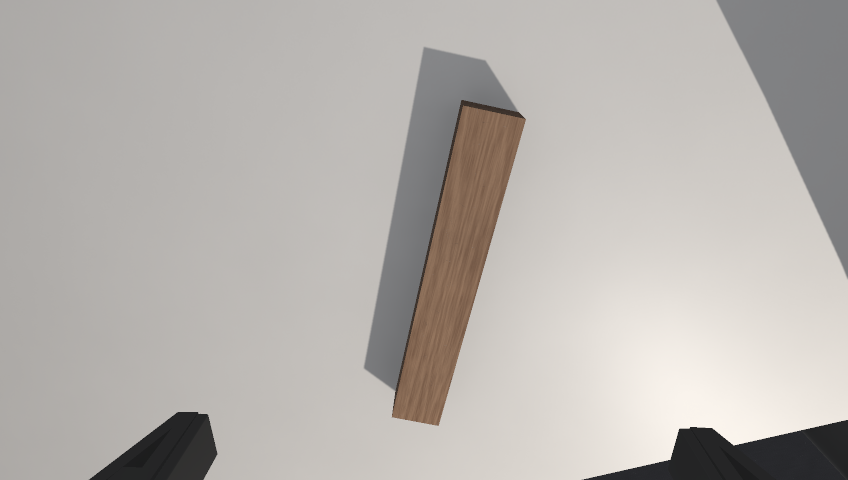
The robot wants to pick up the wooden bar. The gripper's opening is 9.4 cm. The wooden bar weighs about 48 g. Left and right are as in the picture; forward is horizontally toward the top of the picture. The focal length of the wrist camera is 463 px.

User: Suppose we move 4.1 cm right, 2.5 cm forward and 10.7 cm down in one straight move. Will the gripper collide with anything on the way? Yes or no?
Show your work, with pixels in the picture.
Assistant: Path of the gripper's tip: [438, 440] to [546, 181]
Height above the table: 13.5 cm to 2.8 cm
Nothing is in the way.
Answer: No
